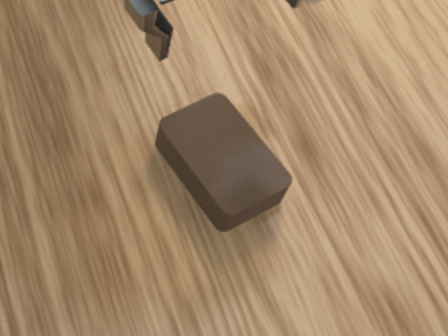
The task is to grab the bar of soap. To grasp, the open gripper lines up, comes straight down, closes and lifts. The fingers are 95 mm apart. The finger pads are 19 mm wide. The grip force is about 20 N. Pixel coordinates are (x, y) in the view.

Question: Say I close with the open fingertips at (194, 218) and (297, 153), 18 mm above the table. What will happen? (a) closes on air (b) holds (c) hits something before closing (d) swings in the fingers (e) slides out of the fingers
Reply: b
